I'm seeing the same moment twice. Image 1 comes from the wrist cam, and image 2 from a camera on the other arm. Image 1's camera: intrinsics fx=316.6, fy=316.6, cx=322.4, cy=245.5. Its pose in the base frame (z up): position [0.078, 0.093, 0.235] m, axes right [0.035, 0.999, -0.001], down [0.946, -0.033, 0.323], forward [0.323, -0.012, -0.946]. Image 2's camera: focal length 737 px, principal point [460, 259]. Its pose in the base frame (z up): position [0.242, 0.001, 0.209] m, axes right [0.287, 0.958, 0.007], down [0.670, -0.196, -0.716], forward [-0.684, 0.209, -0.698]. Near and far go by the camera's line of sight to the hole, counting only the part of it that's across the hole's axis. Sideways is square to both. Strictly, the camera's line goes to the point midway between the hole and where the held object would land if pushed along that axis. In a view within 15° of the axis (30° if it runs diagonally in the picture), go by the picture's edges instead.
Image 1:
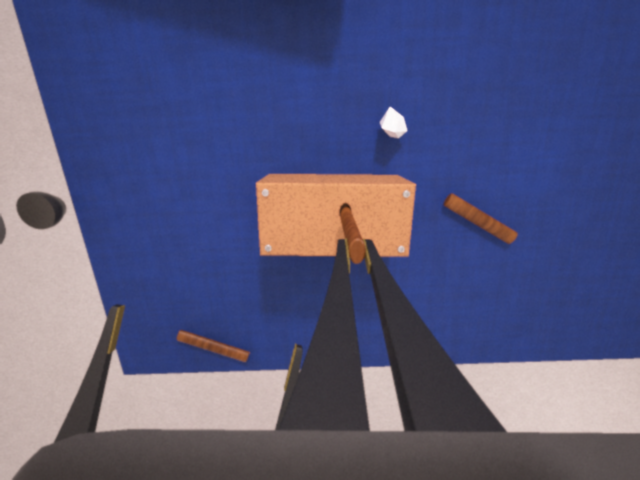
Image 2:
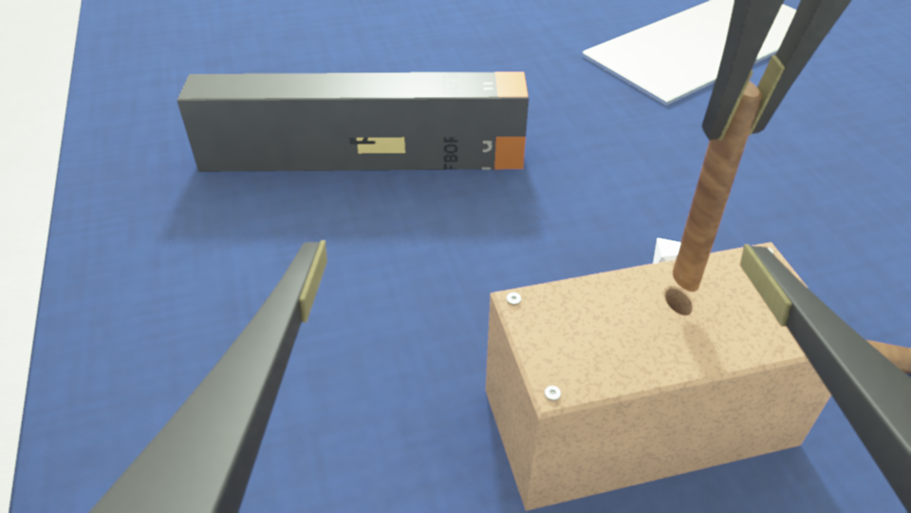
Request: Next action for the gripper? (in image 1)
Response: It's lined up and straight, so push it straight in.
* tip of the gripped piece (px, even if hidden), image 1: [346, 216]
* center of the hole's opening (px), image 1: [345, 212]
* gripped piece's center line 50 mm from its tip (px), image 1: [354, 242]
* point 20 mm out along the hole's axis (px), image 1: [347, 220]
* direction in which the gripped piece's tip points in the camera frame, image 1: [0.00, -0.31, 0.95]
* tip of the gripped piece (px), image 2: [685, 280]
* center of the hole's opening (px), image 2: [679, 300]
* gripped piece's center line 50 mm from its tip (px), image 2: [730, 132]
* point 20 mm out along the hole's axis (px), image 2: [694, 251]
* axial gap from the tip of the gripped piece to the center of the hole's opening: 8.5 mm
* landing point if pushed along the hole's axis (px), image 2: [678, 300]
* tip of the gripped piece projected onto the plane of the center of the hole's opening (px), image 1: [345, 212]
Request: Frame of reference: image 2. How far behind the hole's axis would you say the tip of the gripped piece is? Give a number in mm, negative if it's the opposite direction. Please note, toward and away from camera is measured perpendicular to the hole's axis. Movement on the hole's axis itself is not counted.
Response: -0.2
